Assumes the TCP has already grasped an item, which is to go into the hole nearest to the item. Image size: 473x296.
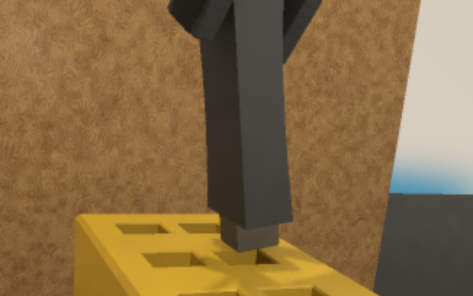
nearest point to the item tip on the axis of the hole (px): [244, 248]
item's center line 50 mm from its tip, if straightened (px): [267, 64]
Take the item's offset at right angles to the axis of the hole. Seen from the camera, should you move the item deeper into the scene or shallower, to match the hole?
Shallower
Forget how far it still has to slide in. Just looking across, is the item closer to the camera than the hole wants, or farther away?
farther away
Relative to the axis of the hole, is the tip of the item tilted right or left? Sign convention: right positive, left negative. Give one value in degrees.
8
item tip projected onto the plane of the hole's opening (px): [248, 250]
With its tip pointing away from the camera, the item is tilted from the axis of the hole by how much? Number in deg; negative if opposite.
4
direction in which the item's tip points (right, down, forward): [0.06, 0.93, 0.36]
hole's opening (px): [244, 256]
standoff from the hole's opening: 2 mm
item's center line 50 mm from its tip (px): [240, 63]
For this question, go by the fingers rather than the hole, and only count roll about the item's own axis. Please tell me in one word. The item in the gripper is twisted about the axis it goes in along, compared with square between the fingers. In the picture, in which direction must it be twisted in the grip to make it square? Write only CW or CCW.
CCW
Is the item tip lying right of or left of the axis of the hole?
right
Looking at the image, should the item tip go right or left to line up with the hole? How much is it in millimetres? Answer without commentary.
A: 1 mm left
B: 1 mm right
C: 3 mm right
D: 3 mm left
A
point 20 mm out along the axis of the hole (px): [251, 186]
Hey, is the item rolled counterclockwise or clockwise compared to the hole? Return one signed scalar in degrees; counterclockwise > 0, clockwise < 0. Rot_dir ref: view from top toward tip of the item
1
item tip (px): [249, 243]
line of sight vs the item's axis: 72°
